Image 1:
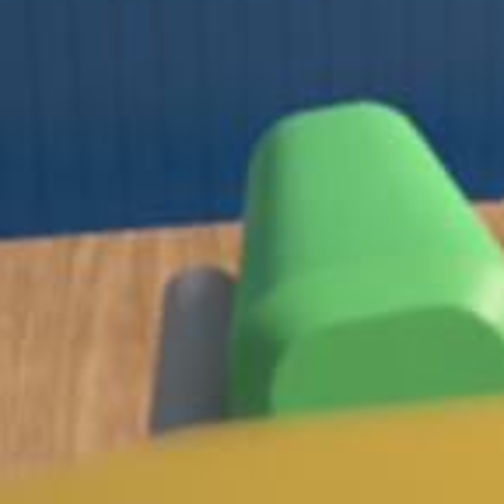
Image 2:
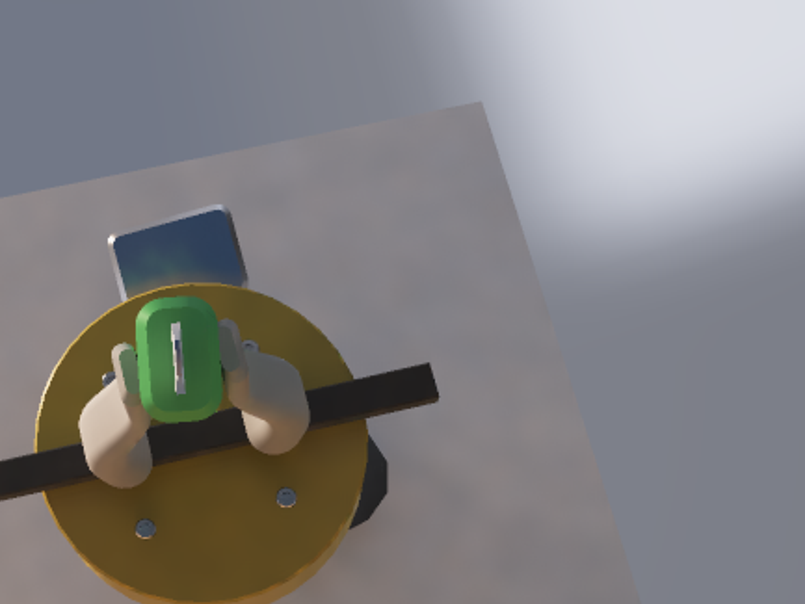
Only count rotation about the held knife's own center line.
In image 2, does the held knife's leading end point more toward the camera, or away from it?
toward
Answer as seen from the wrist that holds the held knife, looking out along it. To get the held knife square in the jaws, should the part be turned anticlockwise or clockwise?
clockwise
